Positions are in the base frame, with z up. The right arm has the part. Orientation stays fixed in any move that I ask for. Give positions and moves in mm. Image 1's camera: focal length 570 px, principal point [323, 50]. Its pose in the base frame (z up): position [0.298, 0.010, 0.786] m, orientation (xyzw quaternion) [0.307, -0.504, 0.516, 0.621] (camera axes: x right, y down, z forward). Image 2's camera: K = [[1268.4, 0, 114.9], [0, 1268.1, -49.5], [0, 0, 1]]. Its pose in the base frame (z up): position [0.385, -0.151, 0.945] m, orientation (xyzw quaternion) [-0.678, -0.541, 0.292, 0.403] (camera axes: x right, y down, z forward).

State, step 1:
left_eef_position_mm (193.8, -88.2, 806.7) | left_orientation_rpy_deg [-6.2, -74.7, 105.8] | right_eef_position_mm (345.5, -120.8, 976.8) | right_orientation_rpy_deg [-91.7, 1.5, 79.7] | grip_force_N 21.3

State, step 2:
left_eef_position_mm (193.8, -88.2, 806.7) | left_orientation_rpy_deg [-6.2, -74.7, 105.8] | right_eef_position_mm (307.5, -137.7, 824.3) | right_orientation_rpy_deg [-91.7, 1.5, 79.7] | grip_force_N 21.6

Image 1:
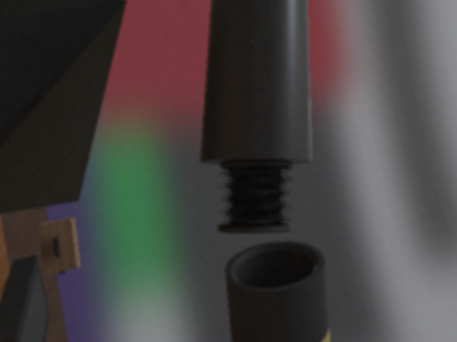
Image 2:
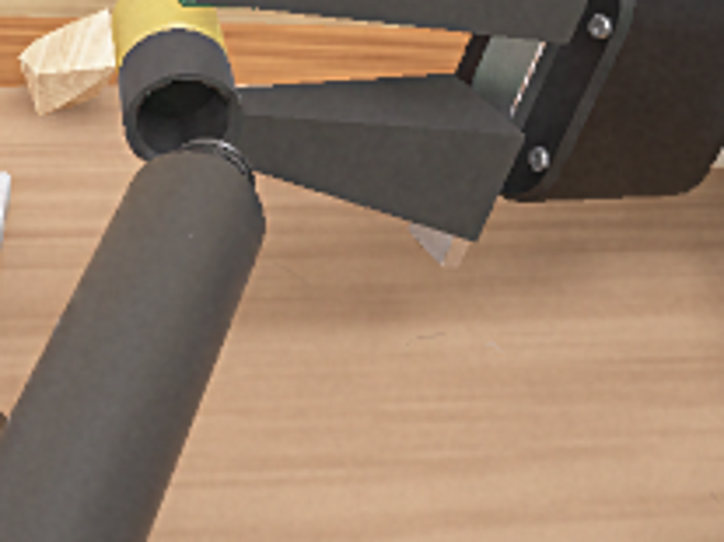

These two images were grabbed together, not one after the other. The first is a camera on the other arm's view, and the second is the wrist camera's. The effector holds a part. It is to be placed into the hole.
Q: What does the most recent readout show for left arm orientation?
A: [-6.2, -74.7, 105.8]
